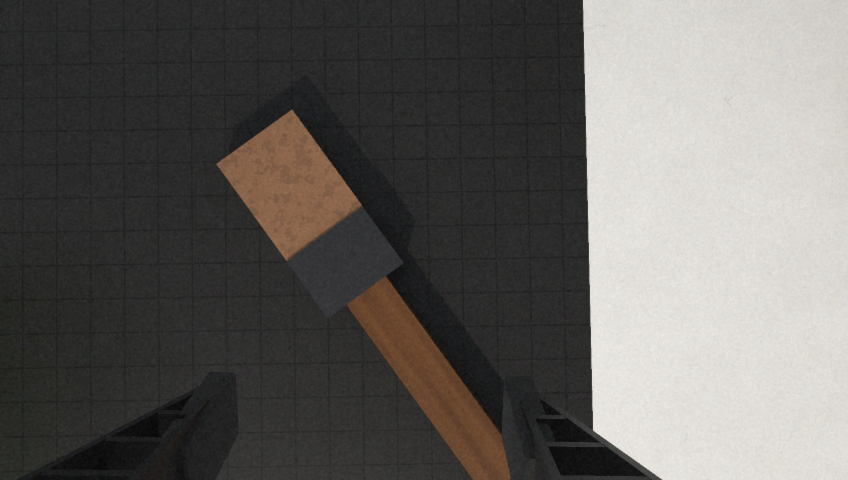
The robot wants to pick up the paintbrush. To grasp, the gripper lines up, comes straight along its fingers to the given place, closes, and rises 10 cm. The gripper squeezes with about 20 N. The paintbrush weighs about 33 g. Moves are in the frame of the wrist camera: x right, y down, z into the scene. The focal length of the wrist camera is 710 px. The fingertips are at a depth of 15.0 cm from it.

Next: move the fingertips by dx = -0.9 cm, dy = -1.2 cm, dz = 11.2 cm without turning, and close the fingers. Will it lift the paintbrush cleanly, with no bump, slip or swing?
No

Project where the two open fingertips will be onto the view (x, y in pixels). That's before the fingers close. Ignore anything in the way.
(292, 300) and (444, 302)

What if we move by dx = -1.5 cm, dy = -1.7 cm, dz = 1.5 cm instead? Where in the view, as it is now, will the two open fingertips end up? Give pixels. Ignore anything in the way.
(189, 316) and (429, 319)

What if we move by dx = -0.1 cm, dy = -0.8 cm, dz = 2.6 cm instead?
(259, 346) and (485, 349)
